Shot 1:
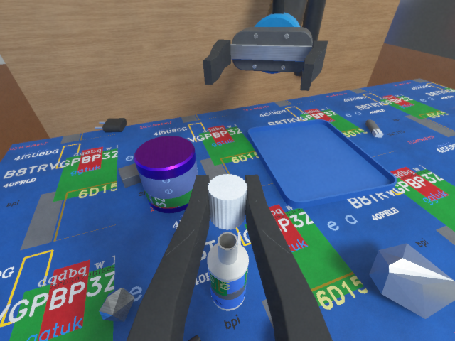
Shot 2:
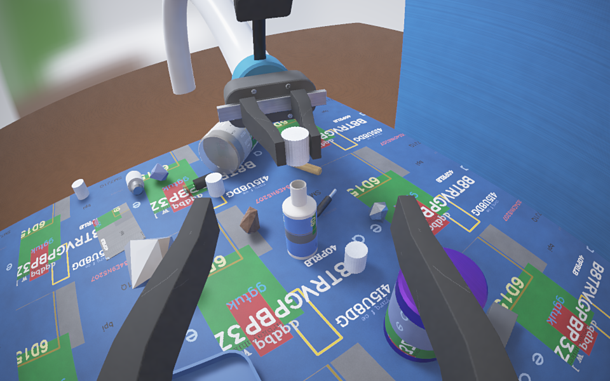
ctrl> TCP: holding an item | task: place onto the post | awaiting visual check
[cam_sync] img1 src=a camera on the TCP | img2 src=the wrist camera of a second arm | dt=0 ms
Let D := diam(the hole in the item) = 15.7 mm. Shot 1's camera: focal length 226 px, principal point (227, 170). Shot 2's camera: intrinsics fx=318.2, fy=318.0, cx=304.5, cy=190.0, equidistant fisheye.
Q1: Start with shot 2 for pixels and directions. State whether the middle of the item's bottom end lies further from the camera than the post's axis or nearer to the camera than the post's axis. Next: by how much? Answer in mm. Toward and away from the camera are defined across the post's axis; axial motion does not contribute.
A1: 0 mm

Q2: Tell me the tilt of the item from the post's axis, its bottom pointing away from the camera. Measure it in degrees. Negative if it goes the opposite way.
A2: +2

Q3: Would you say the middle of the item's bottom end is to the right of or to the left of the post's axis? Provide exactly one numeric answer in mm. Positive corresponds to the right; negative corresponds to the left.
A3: 0

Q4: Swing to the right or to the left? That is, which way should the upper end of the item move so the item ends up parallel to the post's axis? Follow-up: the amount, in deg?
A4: 0°

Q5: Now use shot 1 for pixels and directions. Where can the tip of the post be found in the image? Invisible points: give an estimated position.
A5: (227, 240)

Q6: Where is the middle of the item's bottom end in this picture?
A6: (227, 215)

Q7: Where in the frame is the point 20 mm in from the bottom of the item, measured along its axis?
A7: (227, 190)

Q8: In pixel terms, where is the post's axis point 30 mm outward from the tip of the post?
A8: (227, 211)

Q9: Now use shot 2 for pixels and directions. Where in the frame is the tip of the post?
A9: (298, 184)

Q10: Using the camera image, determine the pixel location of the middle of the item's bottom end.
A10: (296, 158)

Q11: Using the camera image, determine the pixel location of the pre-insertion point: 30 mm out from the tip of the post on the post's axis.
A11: (296, 153)

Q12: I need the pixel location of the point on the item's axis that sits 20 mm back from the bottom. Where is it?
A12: (295, 136)

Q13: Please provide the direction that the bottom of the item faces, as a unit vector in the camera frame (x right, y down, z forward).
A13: [0.03, 0.76, 0.65]

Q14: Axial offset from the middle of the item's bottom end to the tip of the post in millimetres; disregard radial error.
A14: 26 mm

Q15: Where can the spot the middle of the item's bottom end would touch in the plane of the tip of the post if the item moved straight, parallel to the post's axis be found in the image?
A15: (298, 184)

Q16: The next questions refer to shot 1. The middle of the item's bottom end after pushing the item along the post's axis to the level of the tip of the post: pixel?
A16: (227, 240)
